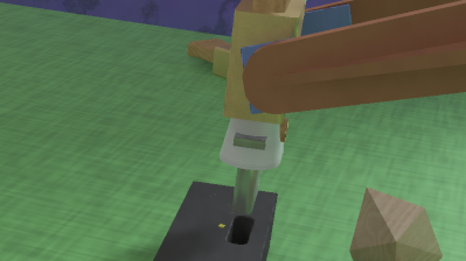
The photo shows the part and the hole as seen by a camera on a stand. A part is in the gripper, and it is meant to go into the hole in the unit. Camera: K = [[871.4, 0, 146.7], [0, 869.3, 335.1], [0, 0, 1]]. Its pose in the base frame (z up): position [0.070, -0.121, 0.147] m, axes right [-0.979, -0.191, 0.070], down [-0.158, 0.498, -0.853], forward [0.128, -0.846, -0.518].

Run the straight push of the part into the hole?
Yes. It's lined up and straight, so slide it straight in.

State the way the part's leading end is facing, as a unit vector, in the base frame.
[0.00, 0.00, -1.00]

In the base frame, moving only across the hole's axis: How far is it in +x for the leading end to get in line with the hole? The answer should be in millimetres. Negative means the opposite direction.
0.1

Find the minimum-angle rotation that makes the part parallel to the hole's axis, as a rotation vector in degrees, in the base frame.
[0, 0, 0]

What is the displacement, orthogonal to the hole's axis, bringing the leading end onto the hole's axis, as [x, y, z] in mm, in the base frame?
[0.1, 0.0, 0.0]

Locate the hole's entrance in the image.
(240, 229)

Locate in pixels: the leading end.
(245, 201)

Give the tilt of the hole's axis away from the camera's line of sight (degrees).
66°

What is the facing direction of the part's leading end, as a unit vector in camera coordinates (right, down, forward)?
[-0.07, 0.85, 0.52]

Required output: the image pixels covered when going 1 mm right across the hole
2.9

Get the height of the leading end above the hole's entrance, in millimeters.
10.4 mm

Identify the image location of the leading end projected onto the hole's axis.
(244, 201)

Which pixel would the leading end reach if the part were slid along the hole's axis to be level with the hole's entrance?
(241, 229)
